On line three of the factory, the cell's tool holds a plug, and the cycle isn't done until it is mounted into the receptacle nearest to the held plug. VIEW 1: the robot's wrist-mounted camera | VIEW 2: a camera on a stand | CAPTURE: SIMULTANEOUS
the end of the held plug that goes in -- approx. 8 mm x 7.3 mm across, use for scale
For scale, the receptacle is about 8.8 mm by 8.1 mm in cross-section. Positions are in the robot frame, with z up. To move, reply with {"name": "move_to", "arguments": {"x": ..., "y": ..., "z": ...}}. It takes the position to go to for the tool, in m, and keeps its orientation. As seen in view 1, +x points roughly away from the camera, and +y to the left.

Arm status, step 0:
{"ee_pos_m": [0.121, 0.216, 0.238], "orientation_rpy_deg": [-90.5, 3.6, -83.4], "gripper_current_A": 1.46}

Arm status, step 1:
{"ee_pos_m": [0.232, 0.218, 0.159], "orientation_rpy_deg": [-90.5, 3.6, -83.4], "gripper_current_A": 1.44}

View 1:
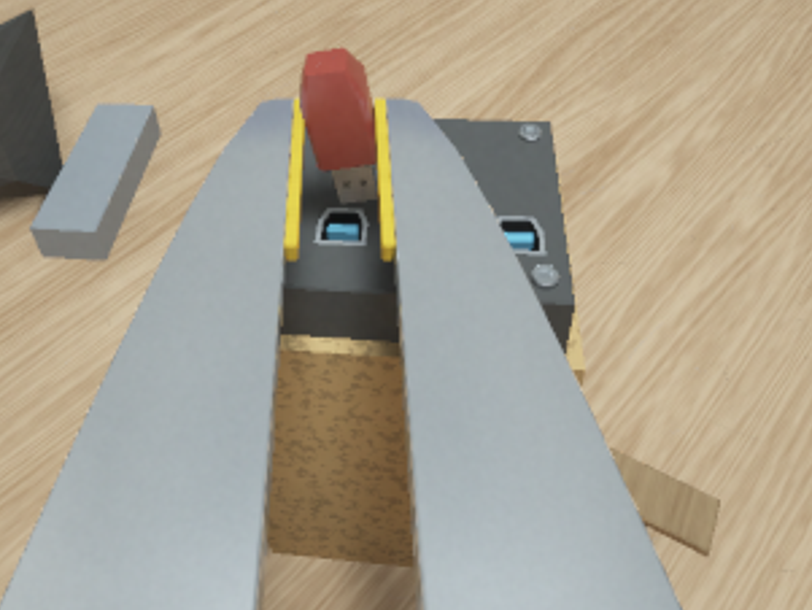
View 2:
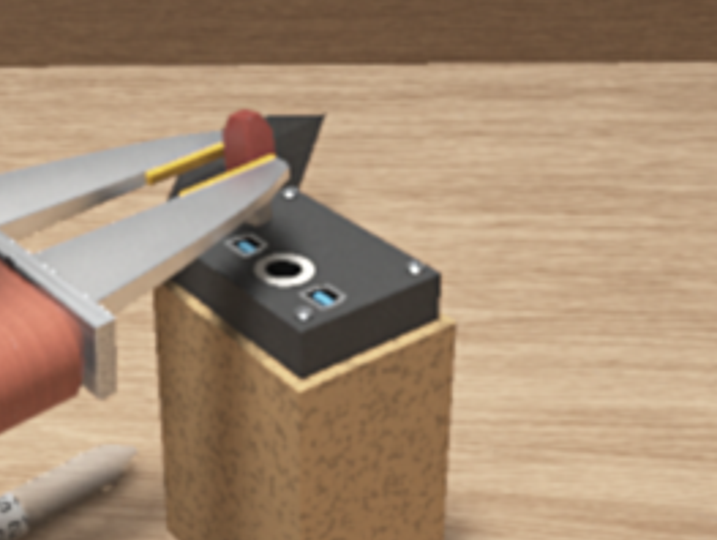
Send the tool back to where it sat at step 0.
{"name": "move_to", "arguments": {"x": 0.121, "y": 0.216, "z": 0.238}}
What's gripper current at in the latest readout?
1.44 A
